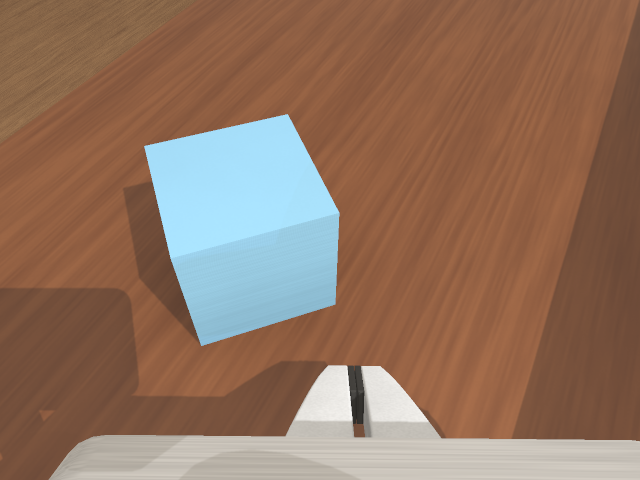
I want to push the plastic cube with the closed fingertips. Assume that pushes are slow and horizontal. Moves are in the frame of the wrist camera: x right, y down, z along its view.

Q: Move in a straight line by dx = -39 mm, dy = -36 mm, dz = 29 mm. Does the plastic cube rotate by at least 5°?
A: Yes.

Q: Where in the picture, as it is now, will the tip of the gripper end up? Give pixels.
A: (242, 262)
